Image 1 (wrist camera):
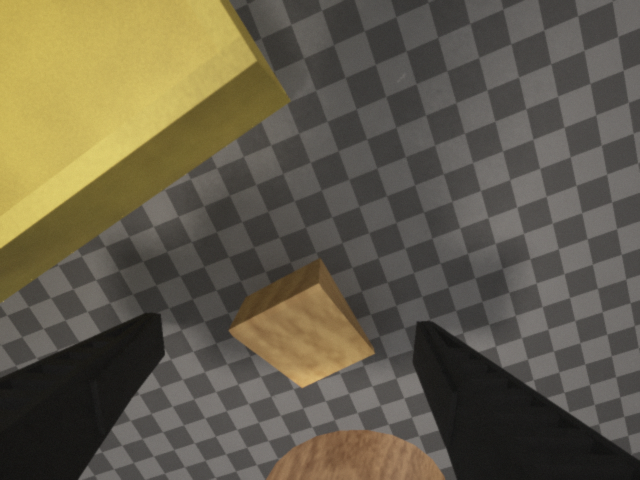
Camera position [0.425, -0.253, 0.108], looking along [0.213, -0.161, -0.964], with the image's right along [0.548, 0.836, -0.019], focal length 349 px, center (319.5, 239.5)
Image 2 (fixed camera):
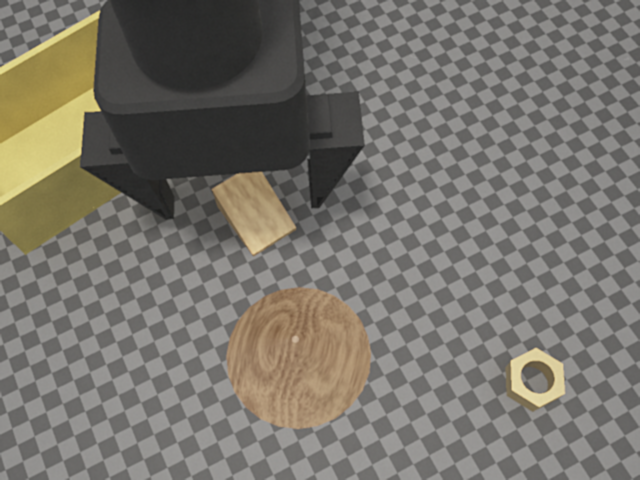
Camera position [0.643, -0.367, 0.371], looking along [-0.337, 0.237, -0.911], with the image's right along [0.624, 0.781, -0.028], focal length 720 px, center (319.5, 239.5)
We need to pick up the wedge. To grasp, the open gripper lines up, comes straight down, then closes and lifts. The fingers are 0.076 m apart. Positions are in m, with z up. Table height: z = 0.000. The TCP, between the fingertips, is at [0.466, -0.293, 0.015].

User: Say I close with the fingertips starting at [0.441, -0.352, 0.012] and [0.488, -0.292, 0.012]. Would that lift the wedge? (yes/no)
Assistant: no
